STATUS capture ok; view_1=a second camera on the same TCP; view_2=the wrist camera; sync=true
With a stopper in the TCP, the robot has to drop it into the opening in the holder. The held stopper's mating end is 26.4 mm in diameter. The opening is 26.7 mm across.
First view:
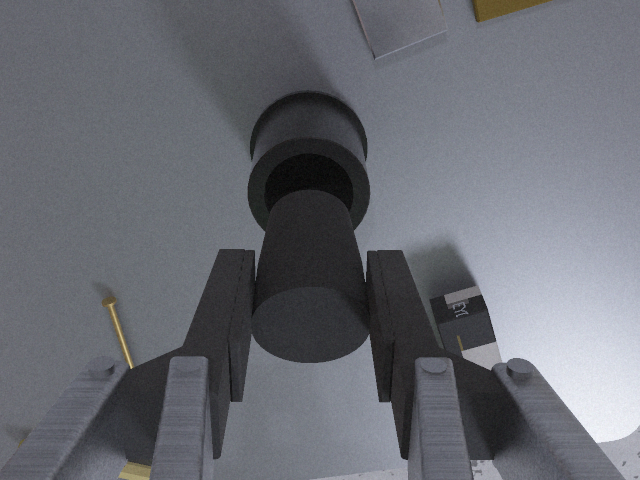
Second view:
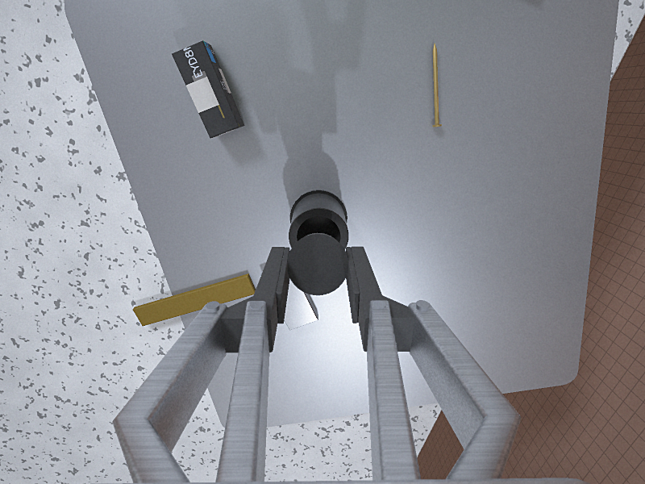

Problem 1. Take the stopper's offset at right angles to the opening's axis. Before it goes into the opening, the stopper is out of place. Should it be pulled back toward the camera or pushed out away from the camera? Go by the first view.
Pushed out
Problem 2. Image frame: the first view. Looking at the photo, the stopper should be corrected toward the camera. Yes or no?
No
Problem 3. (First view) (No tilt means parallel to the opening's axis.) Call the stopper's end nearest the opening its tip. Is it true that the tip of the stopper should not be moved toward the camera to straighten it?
Yes
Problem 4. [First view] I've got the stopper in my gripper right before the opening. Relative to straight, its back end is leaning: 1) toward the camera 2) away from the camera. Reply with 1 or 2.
2
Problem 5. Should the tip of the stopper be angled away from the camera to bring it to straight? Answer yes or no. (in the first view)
yes
